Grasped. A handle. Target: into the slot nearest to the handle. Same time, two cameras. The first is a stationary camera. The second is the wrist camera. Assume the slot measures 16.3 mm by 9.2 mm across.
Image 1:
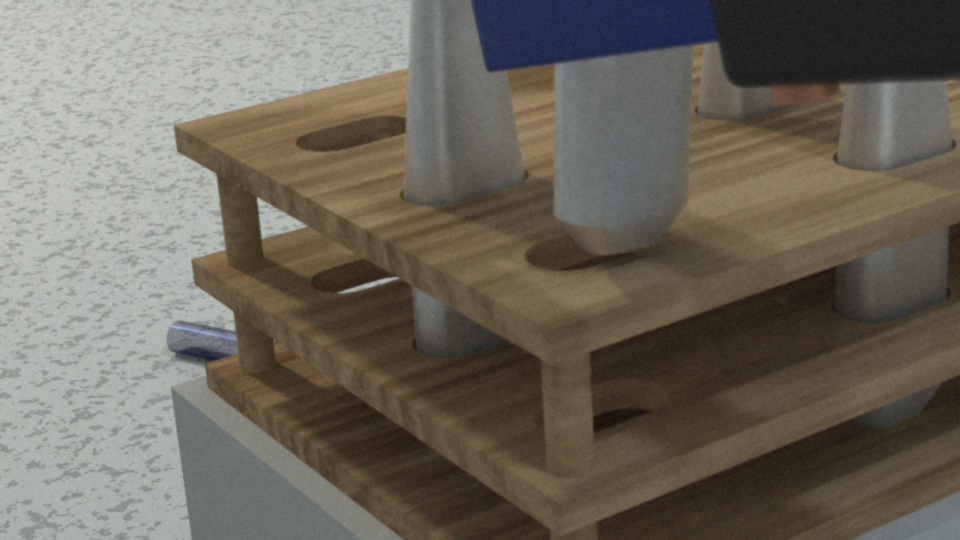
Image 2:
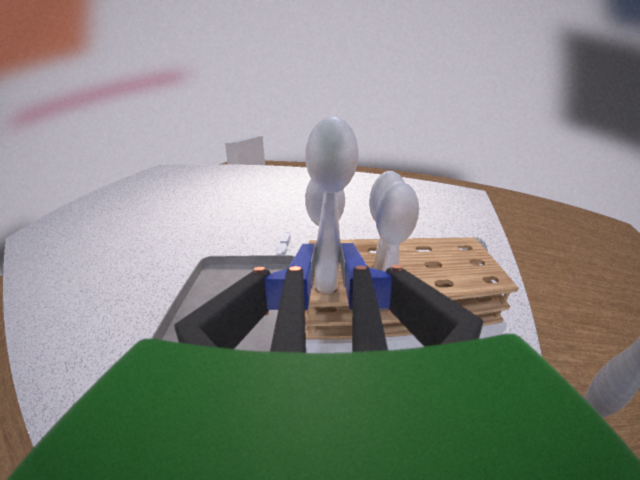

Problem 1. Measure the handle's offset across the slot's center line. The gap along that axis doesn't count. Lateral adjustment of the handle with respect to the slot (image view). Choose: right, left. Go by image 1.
Left
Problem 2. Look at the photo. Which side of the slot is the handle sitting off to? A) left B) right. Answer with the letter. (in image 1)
B
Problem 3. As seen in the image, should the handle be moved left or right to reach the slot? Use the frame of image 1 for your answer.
Left
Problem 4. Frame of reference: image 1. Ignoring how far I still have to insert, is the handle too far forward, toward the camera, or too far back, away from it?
It's too far forward.
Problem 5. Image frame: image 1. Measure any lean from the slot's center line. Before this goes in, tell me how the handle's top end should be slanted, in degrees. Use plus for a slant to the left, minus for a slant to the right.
+2.9°
